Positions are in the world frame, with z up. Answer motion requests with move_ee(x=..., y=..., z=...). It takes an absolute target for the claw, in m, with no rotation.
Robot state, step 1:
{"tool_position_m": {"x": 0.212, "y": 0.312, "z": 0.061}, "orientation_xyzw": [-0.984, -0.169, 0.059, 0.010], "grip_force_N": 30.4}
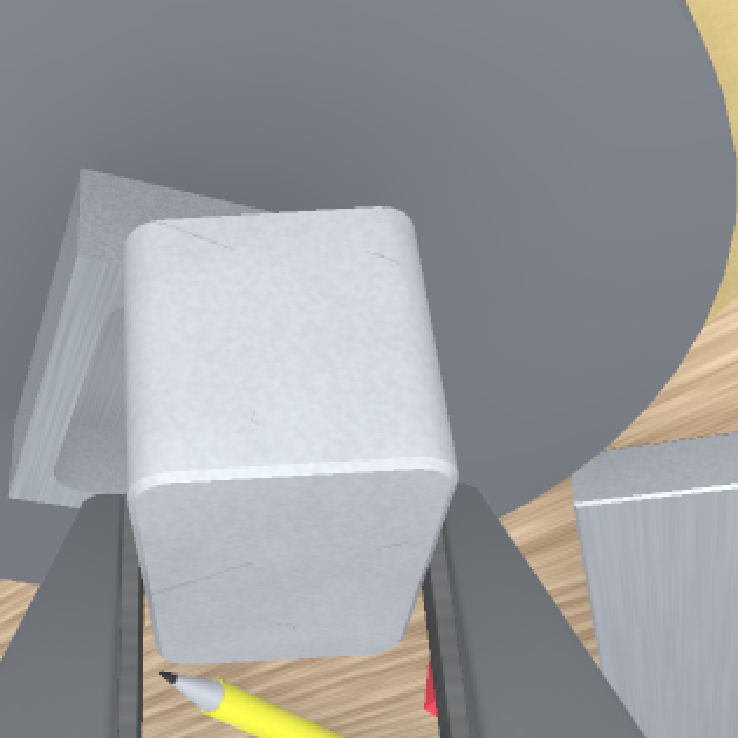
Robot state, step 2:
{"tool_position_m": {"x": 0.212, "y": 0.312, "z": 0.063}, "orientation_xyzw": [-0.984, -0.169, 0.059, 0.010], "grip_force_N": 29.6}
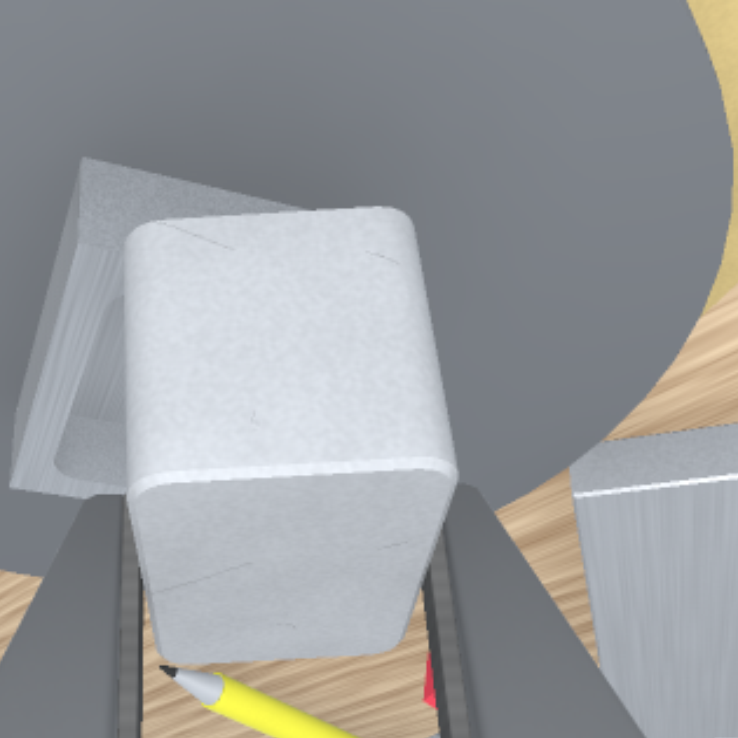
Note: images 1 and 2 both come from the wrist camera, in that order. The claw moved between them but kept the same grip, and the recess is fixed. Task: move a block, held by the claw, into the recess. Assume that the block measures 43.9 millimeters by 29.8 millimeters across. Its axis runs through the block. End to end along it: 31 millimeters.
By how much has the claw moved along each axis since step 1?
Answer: {"x": 0.000, "y": 0.000, "z": 0.002}
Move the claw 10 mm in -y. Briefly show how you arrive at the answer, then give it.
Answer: Now at {"x": 0.212, "y": 0.312, "z": 0.063}
Move by {"x": 0.000, "y": -0.010, "z": 0.000}
x: 0.212 + 0.000 = 0.212
y: 0.312 - 0.010 = 0.302
z: 0.063 + 0.000 = 0.063
Final answer: move_ee(x=0.212, y=0.302, z=0.063)
